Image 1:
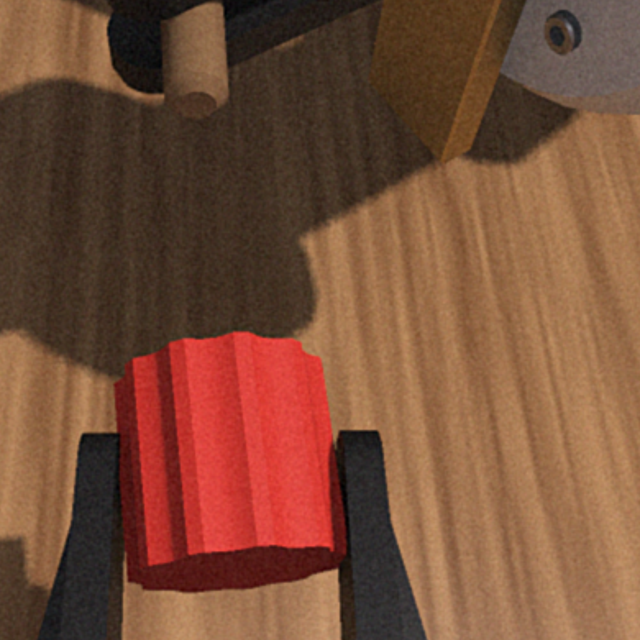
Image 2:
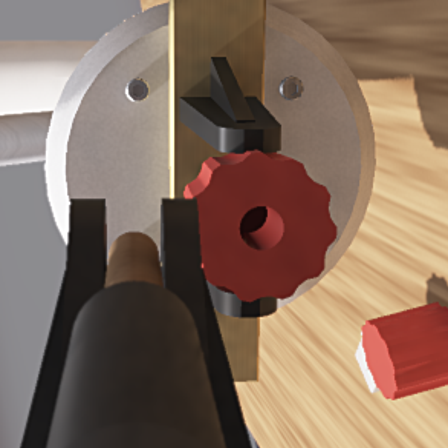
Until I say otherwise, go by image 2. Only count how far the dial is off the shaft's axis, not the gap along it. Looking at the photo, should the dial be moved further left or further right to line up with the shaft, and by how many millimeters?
Further left, 19 mm

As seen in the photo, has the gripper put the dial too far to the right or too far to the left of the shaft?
It has put it too far to the right.

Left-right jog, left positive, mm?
19 mm

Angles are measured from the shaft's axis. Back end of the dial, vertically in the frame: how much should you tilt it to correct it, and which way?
2.8°, up
